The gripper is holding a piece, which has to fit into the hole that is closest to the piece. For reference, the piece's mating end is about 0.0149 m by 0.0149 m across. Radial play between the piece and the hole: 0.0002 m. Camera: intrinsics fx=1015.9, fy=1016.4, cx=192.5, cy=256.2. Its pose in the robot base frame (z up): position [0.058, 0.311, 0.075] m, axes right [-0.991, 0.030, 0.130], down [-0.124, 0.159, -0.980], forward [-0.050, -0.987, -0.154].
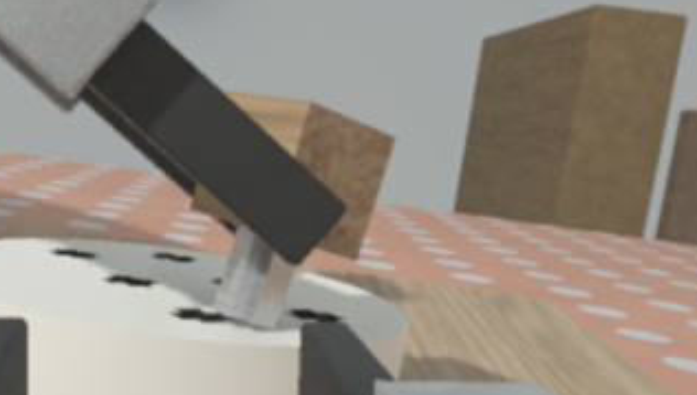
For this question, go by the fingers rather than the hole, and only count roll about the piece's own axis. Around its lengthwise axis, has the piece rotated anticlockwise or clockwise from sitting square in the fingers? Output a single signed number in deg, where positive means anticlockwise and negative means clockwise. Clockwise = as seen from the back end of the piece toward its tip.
26
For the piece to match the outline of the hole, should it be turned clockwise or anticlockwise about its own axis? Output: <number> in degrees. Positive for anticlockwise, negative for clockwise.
-3
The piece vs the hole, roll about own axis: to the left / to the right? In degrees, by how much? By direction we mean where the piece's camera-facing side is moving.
Right, 3 degrees
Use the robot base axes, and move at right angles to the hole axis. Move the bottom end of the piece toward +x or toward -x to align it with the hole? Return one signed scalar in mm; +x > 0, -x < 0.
10
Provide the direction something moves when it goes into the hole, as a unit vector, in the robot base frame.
[0.00, 0.00, -1.00]
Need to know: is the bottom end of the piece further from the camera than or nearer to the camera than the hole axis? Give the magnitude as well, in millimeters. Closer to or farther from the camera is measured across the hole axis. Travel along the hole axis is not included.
Can't tell exactly from this view: probably between 8 mm nearer and 3 mm further. I'd look again from closer, or from another side.
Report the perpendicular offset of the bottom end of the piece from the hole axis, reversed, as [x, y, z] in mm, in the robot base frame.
[10.3, -4.8, 0.0]
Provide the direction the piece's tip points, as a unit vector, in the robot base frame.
[0.17, 0.10, -0.98]
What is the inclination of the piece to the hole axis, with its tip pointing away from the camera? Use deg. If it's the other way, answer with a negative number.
-7
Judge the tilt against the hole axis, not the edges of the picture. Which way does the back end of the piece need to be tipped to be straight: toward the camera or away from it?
The back end needs to be tipped toward the camera.
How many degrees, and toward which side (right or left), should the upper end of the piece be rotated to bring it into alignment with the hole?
10° to the left
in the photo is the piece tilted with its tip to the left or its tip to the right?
left
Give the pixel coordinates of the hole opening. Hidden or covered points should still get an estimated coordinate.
[200, 315]
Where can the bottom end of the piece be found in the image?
[244, 318]
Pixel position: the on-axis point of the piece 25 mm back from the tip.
[275, 219]
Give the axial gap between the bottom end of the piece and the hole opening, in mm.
2 mm
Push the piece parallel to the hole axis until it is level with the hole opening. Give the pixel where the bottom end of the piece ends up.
[243, 325]
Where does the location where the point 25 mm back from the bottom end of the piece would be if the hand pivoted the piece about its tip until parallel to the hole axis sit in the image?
[259, 215]
